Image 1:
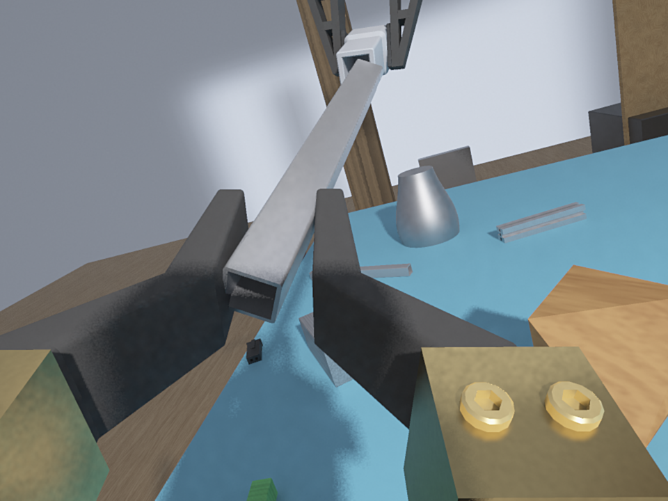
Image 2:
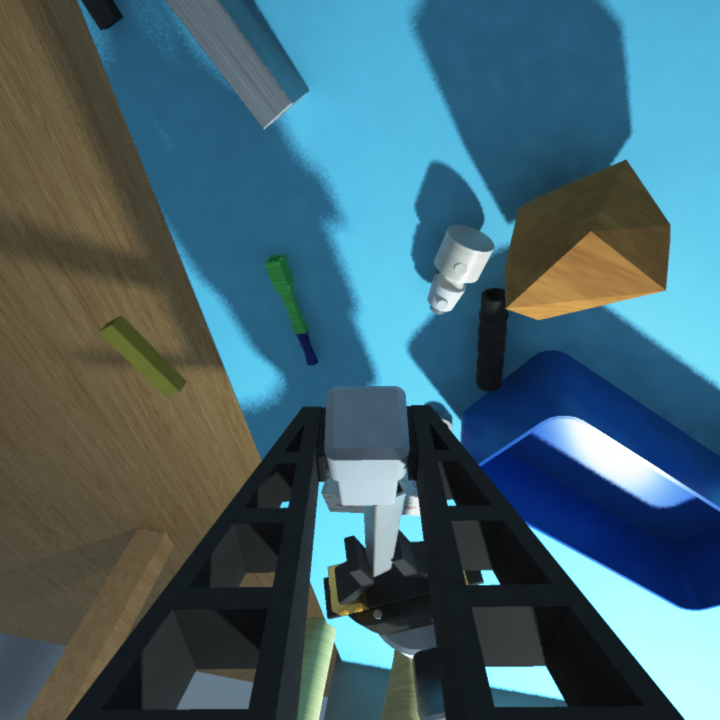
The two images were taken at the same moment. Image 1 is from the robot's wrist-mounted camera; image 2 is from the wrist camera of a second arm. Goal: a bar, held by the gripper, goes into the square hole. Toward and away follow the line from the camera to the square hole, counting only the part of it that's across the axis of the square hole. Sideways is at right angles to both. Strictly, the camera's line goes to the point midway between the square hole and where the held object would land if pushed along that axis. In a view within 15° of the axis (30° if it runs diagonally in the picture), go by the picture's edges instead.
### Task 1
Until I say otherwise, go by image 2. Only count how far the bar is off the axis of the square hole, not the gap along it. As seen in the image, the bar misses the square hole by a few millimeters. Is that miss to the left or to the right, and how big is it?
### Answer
To the right, 4.7 mm
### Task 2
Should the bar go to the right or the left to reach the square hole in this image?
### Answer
The left
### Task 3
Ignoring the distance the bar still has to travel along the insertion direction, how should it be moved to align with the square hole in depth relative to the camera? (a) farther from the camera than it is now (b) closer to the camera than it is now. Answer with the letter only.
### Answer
b
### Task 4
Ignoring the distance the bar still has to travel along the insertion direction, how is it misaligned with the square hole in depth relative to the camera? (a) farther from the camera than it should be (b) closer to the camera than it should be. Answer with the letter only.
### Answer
a
